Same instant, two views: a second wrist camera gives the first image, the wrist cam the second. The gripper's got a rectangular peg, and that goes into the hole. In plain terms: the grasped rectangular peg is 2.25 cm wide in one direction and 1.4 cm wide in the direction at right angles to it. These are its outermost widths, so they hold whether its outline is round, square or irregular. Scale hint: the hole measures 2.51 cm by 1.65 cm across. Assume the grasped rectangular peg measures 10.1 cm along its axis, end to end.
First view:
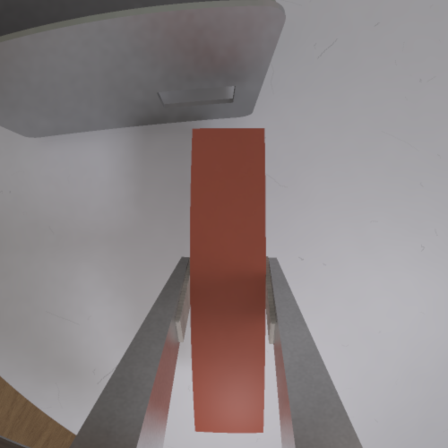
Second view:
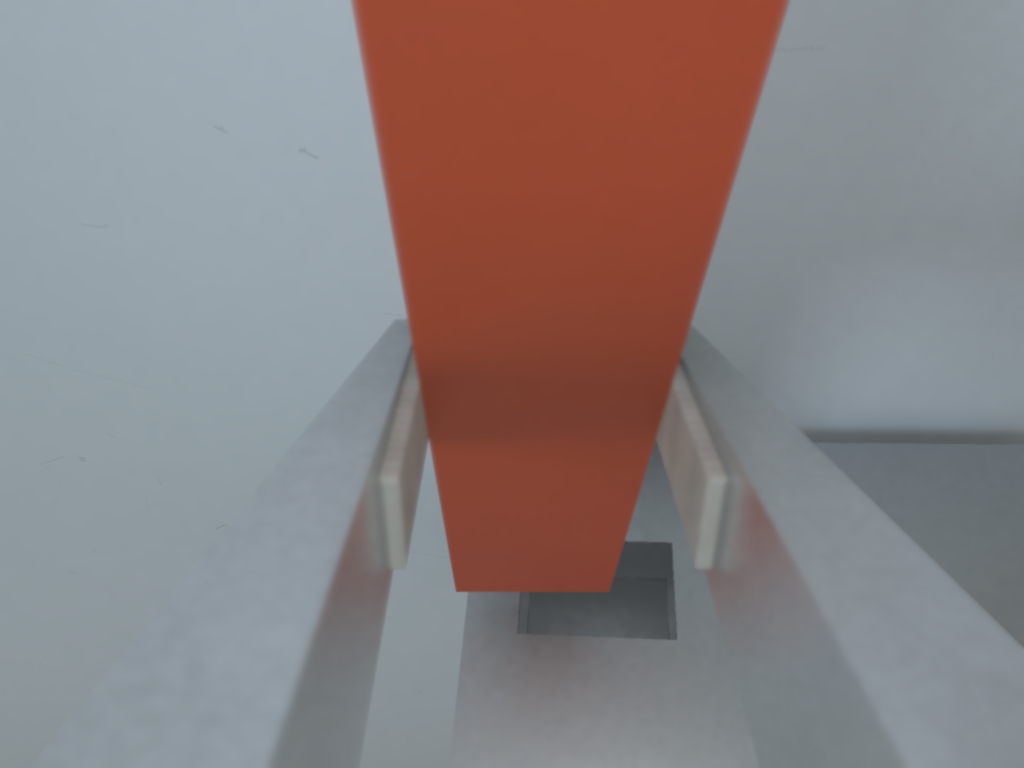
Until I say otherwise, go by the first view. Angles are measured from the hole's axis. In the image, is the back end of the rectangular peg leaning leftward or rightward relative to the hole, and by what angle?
Leftward, 6°

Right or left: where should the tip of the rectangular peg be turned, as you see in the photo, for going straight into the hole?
left

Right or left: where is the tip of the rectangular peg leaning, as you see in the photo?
right

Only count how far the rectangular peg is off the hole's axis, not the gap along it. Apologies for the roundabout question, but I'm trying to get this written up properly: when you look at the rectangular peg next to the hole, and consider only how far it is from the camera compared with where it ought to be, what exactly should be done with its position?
Move it closer to the camera

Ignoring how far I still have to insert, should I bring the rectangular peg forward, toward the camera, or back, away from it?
I should bring it forward.

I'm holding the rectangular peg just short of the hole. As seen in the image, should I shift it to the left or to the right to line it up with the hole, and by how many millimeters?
To the left, 9.7 mm

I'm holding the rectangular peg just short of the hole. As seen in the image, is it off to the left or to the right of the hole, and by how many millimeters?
To the right, 9.7 mm

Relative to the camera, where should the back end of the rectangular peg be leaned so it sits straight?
Away from the camera

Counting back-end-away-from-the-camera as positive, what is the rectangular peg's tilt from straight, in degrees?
-2 degrees
